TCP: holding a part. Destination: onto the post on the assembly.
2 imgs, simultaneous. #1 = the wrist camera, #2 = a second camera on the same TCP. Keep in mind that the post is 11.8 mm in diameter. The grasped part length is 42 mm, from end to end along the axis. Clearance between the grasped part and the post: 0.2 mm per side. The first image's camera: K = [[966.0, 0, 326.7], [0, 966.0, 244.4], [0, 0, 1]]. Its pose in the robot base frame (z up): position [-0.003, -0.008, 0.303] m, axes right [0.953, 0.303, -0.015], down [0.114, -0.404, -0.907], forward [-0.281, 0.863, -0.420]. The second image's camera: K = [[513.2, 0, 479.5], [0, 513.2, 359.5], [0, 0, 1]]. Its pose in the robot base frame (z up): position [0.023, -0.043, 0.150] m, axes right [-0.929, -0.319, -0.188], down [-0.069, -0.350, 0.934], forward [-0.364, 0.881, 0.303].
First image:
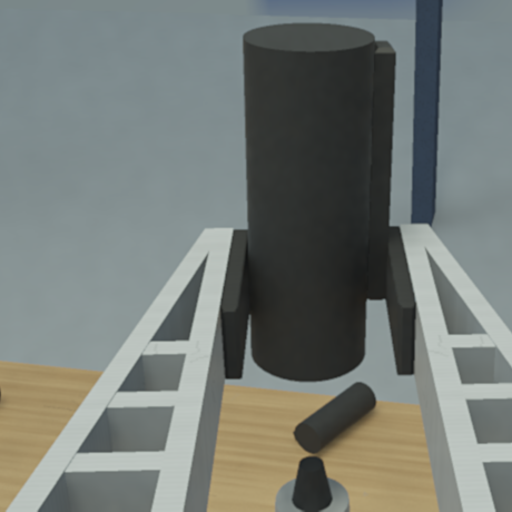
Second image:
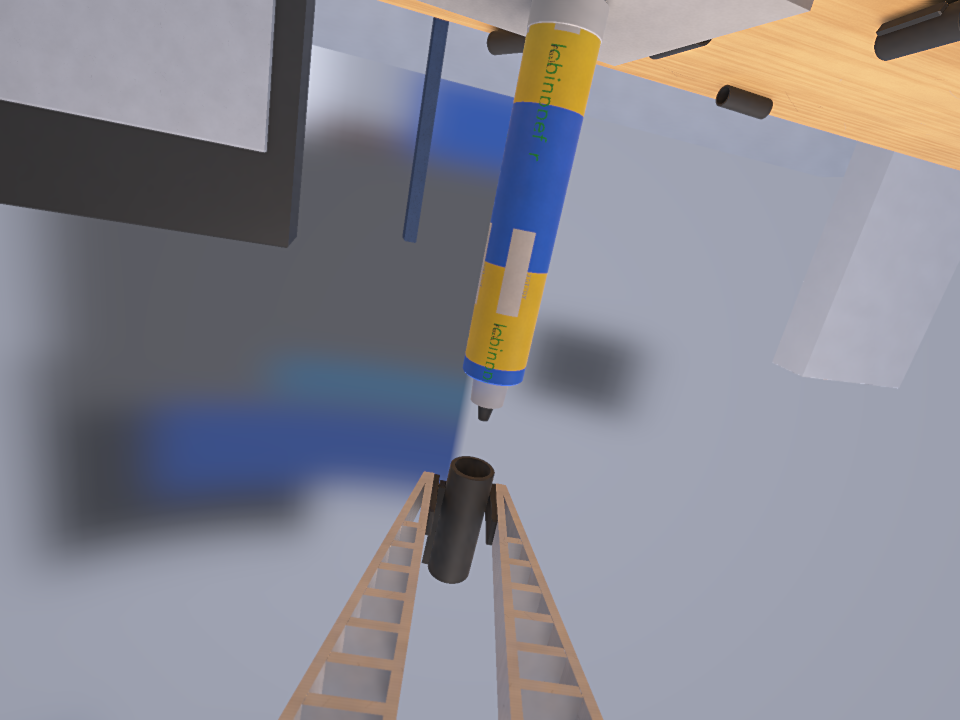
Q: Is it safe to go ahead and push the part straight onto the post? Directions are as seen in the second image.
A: Yes. It's lined up and straight, so guide it straight on.
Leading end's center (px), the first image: (308, 352)
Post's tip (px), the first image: (311, 463)
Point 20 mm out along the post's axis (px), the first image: (307, 340)
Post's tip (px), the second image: (483, 419)
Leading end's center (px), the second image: (472, 467)
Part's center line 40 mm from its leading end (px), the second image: (449, 563)
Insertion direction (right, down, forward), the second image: [0.19, -0.93, -0.30]
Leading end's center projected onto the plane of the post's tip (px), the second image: (483, 418)
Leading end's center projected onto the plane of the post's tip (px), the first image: (311, 462)
